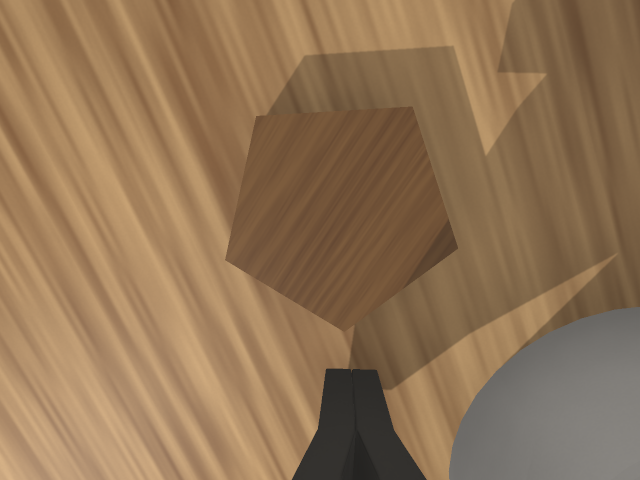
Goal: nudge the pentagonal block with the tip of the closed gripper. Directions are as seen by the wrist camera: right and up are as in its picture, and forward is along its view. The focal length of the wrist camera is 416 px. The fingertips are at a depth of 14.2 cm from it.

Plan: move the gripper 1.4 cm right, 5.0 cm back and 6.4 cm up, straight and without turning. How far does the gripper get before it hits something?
All the way

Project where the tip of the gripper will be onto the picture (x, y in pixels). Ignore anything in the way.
[431, 193]

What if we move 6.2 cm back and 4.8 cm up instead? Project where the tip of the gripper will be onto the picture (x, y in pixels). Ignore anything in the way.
[373, 269]

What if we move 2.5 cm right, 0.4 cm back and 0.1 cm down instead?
[426, 406]

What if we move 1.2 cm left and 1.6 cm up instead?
[315, 351]
